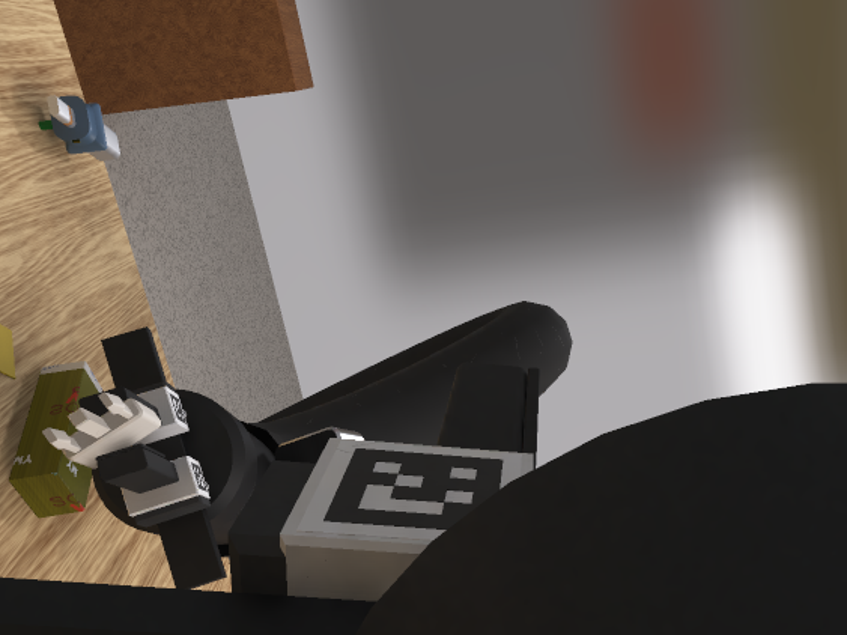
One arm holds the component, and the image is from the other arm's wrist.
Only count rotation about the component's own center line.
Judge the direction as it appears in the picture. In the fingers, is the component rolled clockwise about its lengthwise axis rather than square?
no
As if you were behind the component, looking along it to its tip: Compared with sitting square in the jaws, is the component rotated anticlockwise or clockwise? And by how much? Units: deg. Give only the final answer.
clockwise, 17°
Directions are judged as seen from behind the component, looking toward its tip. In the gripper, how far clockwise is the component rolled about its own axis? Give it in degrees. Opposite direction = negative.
17
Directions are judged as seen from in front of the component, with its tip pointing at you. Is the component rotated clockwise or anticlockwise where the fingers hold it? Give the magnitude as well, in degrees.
anticlockwise, 17°
